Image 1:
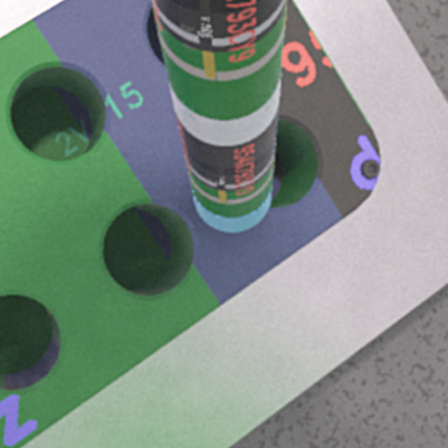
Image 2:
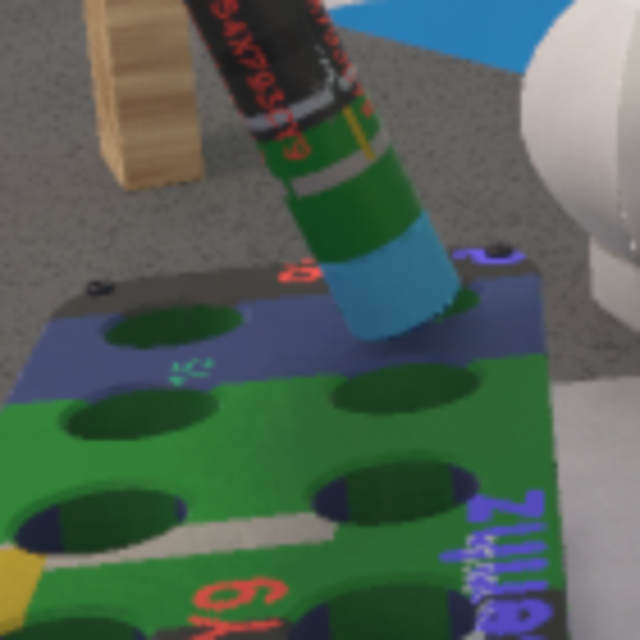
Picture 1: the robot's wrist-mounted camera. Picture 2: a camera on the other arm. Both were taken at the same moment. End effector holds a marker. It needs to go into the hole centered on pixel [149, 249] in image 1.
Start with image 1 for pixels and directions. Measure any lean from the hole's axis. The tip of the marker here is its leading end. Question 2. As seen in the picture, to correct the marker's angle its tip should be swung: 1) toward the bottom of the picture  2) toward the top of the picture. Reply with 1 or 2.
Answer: 2

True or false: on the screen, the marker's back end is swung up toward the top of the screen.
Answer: True

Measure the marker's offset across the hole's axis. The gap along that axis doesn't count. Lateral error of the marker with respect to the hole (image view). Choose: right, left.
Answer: Right

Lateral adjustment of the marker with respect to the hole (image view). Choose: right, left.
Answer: Left

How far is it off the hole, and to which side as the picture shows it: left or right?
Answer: 15.8 mm to the right

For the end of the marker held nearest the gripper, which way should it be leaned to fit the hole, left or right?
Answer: right

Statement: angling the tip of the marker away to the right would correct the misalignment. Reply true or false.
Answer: false

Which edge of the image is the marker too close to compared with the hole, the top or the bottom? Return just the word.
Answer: top
